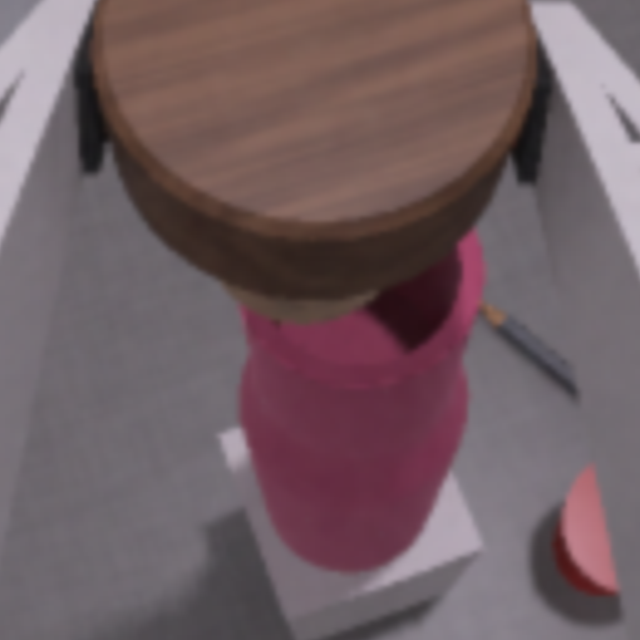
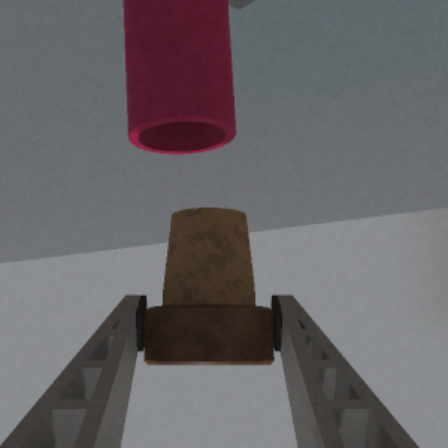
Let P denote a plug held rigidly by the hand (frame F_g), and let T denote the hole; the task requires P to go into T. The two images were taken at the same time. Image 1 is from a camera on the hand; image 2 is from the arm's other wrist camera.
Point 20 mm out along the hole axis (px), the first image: [361, 202]
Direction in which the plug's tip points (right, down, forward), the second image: [0.00, -0.99, 0.16]
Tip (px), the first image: [302, 232]
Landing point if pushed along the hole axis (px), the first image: [307, 309]
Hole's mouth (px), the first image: [359, 267]
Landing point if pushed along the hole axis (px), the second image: [204, 129]
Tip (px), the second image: [209, 216]
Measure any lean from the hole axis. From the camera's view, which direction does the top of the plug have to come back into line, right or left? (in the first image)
Left
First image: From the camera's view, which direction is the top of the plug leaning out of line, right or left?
Right
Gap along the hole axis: 25.0 mm
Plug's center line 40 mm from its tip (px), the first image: [315, 28]
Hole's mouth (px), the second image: [182, 137]
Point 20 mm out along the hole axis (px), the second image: [185, 204]
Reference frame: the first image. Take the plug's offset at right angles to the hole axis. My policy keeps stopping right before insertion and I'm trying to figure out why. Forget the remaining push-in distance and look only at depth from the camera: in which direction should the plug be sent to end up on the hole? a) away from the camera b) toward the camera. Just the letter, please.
a
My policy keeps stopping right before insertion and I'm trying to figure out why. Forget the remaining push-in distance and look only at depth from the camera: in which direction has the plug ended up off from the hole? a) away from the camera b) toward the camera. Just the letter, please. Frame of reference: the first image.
b
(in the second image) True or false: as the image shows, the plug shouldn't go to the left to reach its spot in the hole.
False
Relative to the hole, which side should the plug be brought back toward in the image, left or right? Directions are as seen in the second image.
Left
